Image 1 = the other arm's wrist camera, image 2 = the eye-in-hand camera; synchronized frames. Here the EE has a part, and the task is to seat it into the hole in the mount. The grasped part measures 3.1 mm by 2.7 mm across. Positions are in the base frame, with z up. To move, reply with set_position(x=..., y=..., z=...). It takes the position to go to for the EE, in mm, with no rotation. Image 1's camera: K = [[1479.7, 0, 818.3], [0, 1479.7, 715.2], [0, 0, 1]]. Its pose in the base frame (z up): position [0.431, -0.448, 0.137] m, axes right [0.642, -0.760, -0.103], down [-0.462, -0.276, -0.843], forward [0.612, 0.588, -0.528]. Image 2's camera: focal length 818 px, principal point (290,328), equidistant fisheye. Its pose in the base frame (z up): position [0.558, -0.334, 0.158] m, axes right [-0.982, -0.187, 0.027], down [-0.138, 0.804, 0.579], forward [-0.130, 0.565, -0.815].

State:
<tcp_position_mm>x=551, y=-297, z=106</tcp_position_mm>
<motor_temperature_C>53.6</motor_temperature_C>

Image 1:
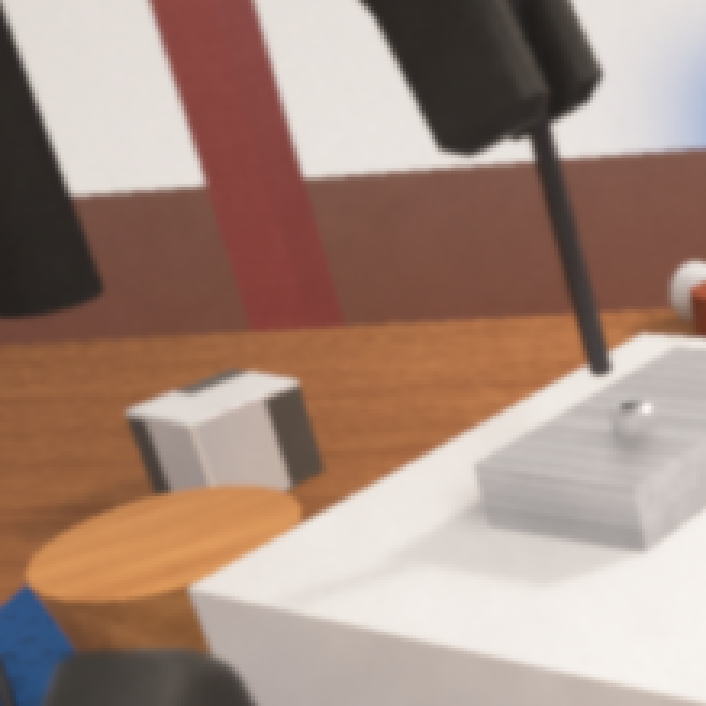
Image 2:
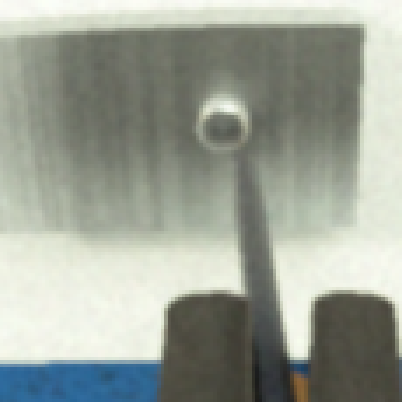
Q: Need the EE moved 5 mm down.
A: set_position(x=551, y=-297, z=101)
